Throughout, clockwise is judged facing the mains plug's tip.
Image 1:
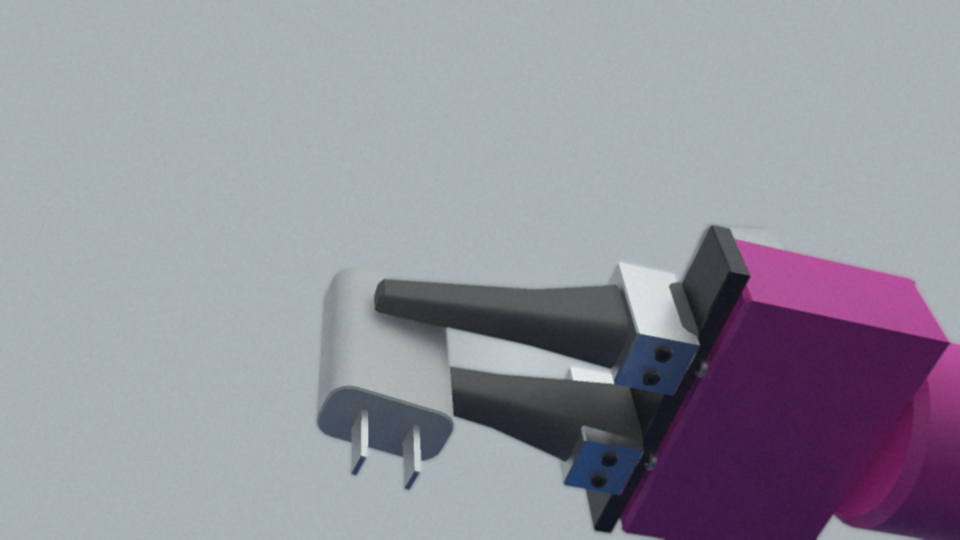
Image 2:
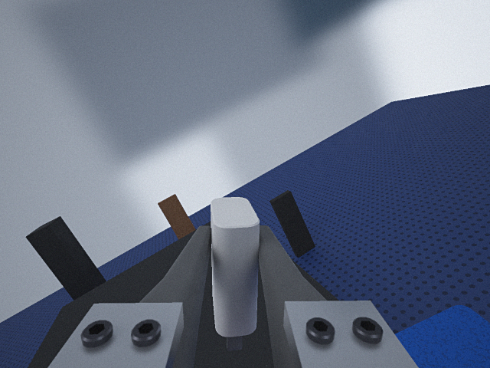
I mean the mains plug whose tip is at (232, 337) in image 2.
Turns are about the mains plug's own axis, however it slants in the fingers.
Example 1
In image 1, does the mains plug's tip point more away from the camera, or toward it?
toward
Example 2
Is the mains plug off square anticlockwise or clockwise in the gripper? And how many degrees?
clockwise, 7°
